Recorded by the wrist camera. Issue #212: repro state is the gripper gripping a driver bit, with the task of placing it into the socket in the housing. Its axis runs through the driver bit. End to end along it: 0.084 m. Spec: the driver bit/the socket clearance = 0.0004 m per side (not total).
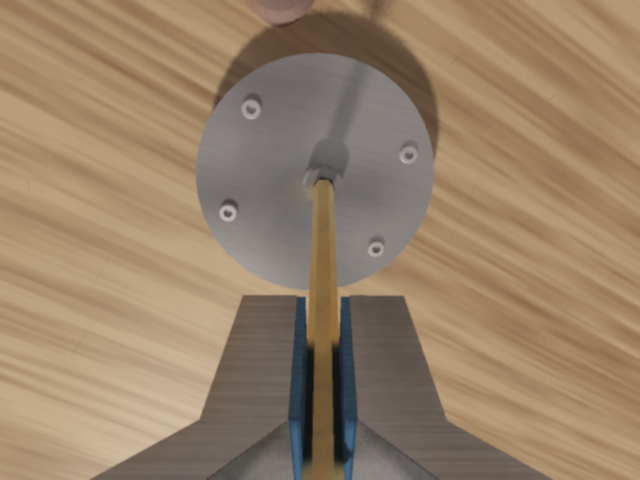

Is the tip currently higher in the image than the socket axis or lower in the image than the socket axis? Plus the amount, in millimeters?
0.3 mm higher
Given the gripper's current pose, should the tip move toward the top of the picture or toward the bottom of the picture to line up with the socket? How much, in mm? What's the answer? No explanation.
0.3 mm down
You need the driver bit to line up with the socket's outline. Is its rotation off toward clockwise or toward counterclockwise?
It's off toward counterclockwise.
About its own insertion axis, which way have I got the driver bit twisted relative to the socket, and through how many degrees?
Counterclockwise, through 17 degrees.
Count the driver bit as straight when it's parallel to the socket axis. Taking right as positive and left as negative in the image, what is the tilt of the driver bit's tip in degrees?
5°
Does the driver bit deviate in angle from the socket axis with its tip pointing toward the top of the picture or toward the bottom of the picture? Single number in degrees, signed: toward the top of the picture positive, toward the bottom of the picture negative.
+17
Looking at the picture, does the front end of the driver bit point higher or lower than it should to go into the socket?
higher
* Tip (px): (323, 187)
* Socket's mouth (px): (324, 187)
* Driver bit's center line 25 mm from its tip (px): (323, 239)
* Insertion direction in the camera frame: [-0.09, -0.33, 0.94]
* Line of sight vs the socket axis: 14 degrees
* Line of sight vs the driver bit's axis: 30 degrees
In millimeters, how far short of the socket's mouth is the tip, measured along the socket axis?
Hard to tell from nearly end-on: roughly 0 to 3 mm. A side view would help.
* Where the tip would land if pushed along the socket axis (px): (323, 186)
